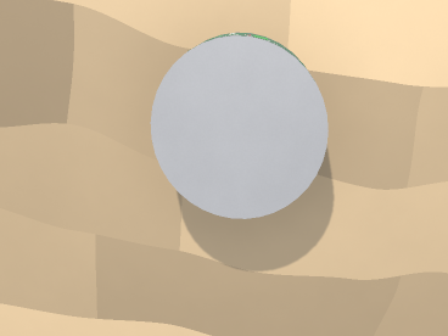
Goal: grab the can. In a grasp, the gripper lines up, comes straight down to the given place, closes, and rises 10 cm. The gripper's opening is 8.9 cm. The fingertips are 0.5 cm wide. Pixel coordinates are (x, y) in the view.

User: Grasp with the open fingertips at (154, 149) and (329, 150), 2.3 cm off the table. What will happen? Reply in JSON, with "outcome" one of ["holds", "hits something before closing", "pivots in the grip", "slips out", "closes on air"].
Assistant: {"outcome": "holds"}
